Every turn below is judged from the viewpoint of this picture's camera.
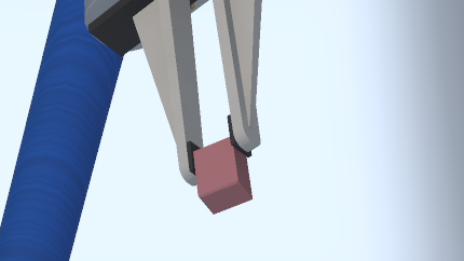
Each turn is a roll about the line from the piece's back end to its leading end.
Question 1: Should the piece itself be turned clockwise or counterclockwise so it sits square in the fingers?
Counterclockwise
